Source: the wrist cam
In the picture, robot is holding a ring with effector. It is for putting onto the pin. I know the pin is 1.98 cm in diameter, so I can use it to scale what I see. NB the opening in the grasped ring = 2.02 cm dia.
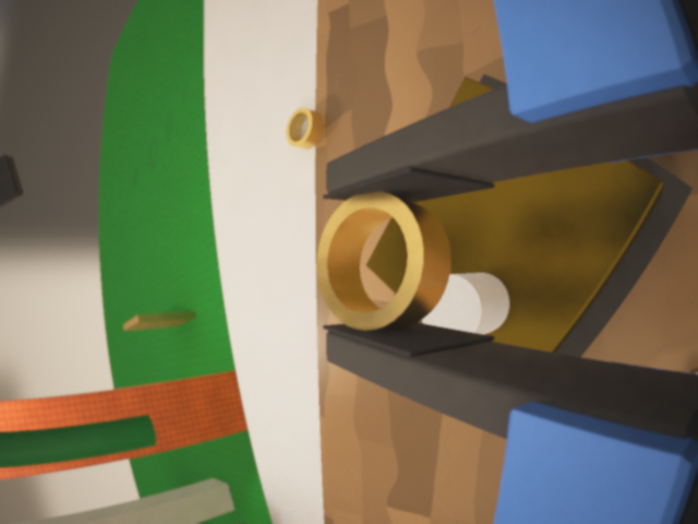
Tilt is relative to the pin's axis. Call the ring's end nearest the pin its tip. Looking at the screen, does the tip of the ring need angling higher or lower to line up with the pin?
Higher

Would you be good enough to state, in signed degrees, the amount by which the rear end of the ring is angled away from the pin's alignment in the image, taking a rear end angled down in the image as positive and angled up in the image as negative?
-5°

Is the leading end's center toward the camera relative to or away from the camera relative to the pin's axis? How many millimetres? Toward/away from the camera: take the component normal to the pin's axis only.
toward, 5.8 mm

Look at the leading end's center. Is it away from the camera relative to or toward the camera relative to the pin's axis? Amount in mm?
toward, 5.8 mm
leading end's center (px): (396, 264)
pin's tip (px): (449, 309)
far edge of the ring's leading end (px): (349, 271)
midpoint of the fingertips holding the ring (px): (362, 261)
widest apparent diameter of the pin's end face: 70 px
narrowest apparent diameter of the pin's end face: 60 px
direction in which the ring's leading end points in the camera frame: [0.68, 0.09, 0.73]
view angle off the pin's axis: 29°
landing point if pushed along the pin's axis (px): (463, 263)
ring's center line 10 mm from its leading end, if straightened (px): (364, 264)
